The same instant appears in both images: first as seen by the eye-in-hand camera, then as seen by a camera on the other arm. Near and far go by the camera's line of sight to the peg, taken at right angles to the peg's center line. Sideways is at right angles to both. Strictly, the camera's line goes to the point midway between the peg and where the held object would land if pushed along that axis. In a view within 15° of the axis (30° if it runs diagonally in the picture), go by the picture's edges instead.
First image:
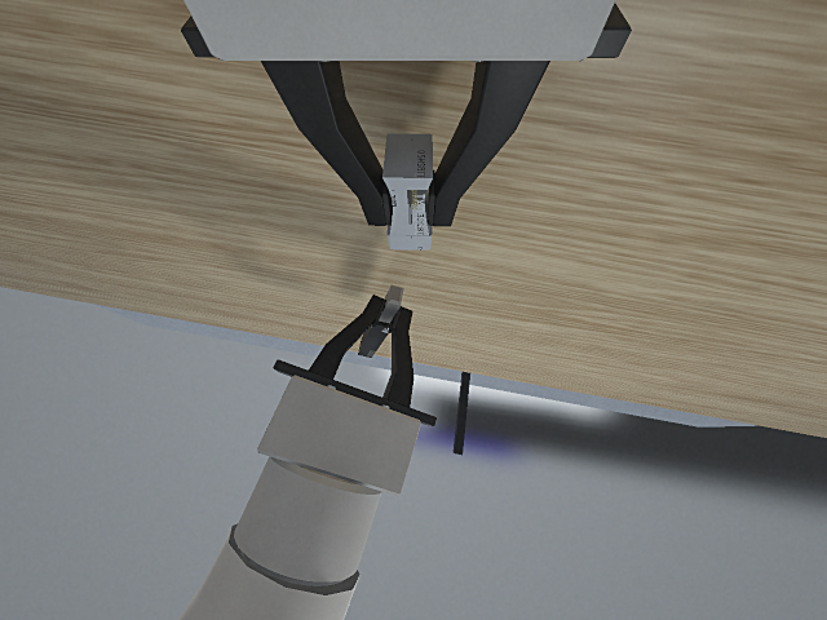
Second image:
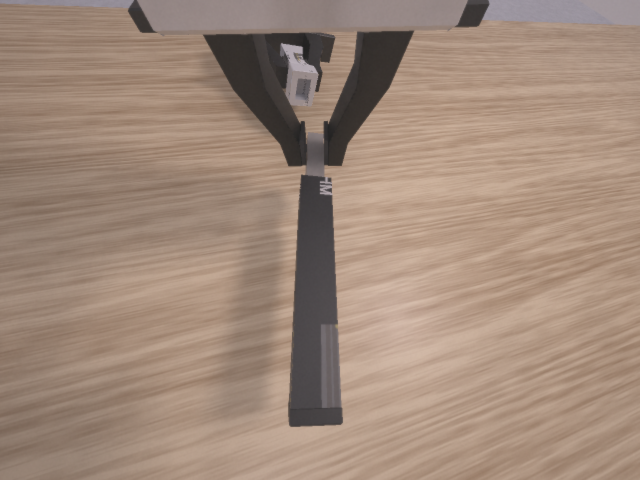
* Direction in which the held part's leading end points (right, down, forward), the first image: [0.01, 0.44, 0.90]
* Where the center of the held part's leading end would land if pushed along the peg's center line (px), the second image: [300, 143]

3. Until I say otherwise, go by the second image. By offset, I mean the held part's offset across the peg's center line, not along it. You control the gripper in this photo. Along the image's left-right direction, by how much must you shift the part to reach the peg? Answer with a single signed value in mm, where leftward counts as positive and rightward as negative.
-9.2 mm

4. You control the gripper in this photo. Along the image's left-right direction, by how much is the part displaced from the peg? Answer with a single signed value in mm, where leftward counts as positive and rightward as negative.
+9.2 mm
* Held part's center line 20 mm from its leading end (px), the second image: [296, 76]
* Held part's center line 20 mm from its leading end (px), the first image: [409, 198]

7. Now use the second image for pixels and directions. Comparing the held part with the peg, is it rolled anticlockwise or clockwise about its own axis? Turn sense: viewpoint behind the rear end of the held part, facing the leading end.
Anticlockwise
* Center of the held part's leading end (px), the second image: [302, 89]
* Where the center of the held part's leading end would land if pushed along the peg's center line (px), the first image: [385, 286]

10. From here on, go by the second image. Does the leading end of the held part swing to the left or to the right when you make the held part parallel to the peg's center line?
Left

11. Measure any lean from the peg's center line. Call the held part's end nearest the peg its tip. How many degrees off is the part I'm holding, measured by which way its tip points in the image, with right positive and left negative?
18°
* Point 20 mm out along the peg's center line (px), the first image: [404, 280]
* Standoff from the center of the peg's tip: 63.6 mm
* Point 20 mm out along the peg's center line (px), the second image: [314, 121]
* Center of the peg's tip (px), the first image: [396, 294]
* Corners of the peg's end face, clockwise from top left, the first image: [394, 286], [401, 288], [399, 301], [391, 299]
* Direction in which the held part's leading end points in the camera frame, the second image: [0.31, 0.85, -0.43]

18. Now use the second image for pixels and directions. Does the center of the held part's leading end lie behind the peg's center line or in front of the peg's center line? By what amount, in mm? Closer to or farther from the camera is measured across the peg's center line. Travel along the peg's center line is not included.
2.9 mm behind

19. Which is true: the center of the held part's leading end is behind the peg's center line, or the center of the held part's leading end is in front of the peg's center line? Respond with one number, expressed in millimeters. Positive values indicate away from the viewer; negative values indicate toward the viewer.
2.9
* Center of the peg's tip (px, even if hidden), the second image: [314, 140]
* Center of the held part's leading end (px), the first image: [410, 229]

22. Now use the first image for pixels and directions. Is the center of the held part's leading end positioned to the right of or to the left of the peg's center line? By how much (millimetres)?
9.5 mm left

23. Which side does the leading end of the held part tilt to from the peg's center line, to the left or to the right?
Right
